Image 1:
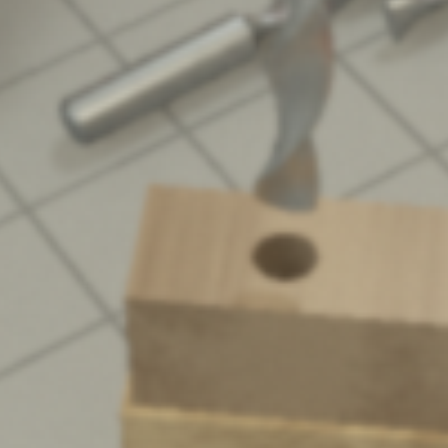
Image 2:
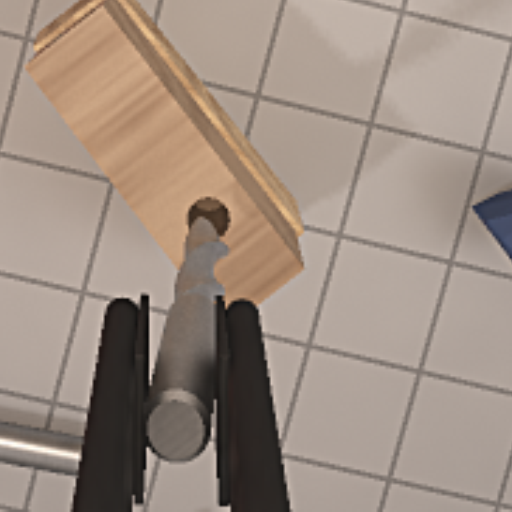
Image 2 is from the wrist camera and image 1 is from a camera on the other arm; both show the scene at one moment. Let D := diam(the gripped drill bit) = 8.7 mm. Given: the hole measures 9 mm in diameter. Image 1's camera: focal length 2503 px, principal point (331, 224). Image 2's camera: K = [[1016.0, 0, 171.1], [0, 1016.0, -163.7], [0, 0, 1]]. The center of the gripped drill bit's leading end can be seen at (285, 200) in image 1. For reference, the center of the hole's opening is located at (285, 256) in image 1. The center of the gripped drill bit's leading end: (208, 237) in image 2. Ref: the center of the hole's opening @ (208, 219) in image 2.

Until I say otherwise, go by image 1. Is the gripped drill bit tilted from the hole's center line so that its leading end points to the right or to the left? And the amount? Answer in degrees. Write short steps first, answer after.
Leading end at (285, 200)
30 mm back along its center line: (303, 26)
If it were straight, that would be at (285, 25)
The difference has a component of 18.0 px to the right
At about 8.31 px/mm, that's 18.0 / 8.31 = 2.2 mm
Its tail end leans asin(2.2 / 30) = 4° that way, so its leading end points to the left
Answer: left, 4°
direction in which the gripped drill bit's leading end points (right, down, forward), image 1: [-0.09, 0.69, 0.72]
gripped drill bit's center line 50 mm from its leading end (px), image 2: (191, 339)
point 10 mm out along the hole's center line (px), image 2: (208, 236)
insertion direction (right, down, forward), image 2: [0.04, 0.04, 1.00]
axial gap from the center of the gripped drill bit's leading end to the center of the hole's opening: 10.7 mm
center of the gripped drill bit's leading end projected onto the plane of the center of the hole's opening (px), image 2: (208, 219)
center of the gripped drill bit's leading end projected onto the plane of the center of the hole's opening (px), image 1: (285, 257)
